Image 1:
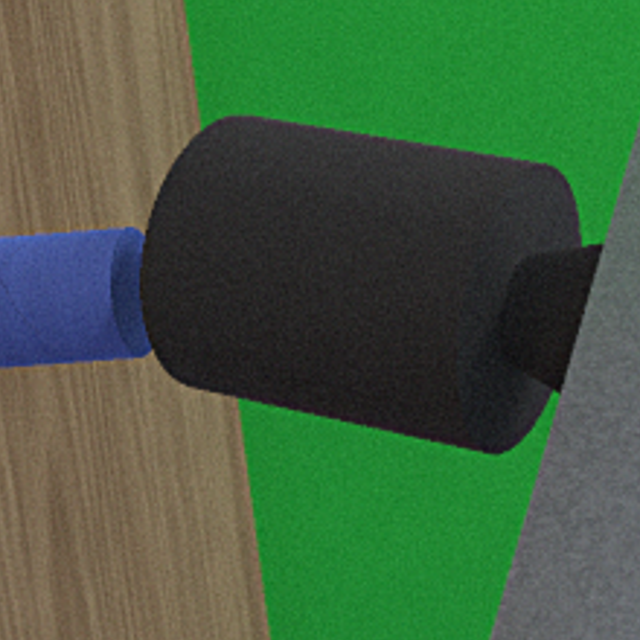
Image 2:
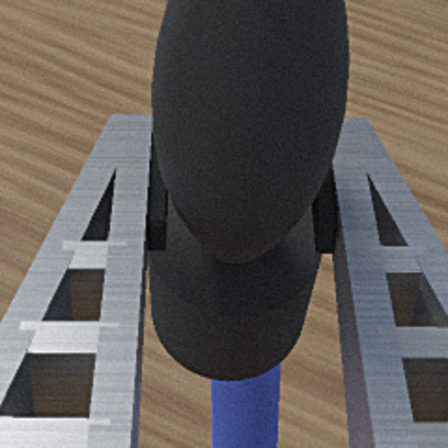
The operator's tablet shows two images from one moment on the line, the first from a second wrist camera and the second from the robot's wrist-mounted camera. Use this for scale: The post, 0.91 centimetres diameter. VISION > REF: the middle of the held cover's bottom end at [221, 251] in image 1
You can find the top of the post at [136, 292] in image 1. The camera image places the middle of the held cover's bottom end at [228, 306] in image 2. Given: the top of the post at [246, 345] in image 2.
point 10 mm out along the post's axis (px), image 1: [277, 281]
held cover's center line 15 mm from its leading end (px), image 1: [416, 288]
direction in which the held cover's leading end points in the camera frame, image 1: [-0.93, -0.17, 0.32]
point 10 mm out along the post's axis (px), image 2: [246, 294]
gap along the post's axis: 6.5 mm
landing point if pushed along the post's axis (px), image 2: [228, 339]
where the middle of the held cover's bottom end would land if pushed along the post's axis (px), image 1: [130, 258]
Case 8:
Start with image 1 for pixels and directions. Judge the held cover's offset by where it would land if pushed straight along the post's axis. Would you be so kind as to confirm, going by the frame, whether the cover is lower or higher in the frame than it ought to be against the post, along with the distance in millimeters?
Higher, 2.4 mm
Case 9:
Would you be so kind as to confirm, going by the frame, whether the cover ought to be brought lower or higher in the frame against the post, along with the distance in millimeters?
Lower, 2.4 mm
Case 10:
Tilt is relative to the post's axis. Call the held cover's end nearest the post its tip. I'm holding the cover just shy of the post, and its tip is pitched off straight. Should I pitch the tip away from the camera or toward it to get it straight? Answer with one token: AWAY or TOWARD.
TOWARD
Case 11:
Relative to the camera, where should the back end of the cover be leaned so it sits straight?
Away from the camera
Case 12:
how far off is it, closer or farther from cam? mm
closer, 0.6 mm
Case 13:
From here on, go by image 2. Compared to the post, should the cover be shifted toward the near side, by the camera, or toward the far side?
Toward the near side, 1.0 mm.
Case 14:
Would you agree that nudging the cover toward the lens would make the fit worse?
No
